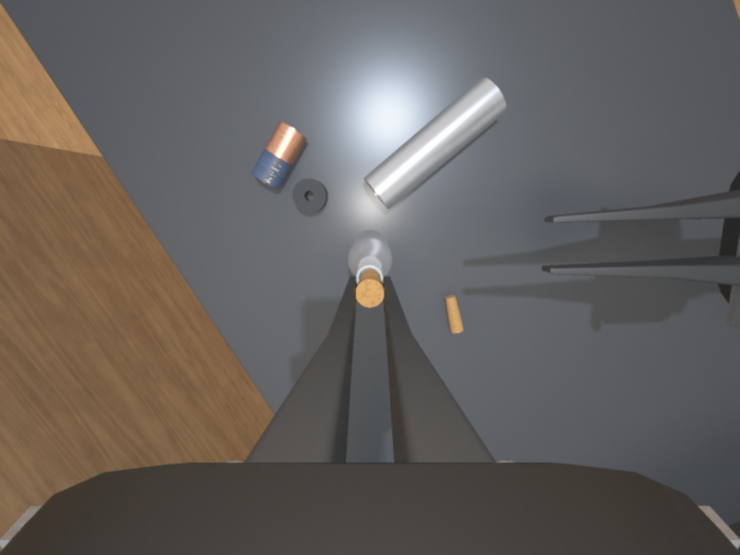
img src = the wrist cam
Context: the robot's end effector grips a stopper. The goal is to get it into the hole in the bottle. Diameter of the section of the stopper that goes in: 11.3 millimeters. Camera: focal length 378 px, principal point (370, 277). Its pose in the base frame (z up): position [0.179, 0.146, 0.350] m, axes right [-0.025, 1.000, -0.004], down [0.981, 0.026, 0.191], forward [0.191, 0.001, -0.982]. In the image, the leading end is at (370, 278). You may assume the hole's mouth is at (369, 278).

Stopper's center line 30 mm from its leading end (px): (369, 291)
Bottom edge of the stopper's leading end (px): (370, 287)
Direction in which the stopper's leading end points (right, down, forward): [0.01, -0.18, 0.98]
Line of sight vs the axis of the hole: 11 deg
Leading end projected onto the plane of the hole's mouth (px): (370, 273)
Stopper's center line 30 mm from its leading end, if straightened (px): (370, 291)
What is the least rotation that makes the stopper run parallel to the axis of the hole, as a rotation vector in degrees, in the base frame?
[0, 1, 0]
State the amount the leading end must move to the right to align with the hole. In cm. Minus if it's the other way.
-0.06
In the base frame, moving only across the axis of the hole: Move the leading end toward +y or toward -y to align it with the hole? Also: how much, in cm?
-y, 0.05 cm
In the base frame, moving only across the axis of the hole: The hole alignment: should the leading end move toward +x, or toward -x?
+x
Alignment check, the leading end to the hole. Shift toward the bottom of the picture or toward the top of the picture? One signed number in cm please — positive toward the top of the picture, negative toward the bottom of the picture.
-0.28
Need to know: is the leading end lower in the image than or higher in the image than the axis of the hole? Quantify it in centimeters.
Higher, 0.28 cm
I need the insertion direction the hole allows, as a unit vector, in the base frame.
[0.00, 0.00, -1.00]
